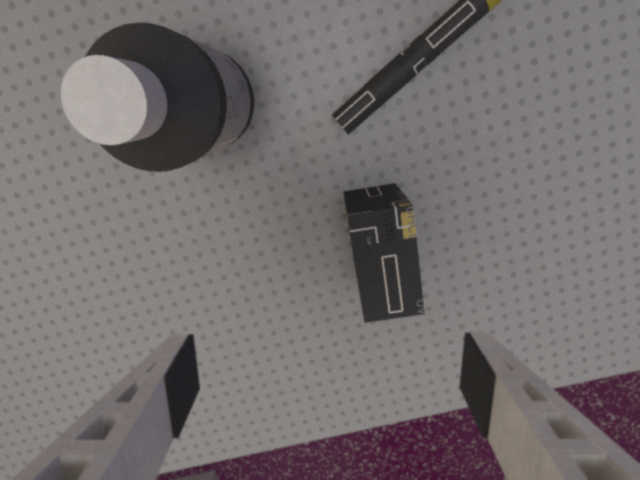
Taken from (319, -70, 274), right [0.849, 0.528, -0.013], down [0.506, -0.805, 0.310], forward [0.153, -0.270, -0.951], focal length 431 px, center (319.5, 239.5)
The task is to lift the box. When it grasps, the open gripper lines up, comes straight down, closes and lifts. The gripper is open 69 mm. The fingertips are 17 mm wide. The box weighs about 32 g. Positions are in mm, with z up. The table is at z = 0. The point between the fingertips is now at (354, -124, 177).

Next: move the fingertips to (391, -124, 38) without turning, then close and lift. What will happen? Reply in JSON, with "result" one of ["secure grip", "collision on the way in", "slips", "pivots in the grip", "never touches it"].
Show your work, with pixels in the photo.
Open fingertips: (321, 253) and (440, 252)
Their height above the table: 38 mm
Way in: clear.
The fingers overlap it by 22 mm from their tips.
Width at the pads: 35 mm
Once gripped, the pads press on it about 5° from head-on.
Weight: about 32 g
Center of mass: (380, 248), 0 mm horizontally from the middle of where it's gripped
The pads can hold that.
Answer: {"result": "secure grip"}
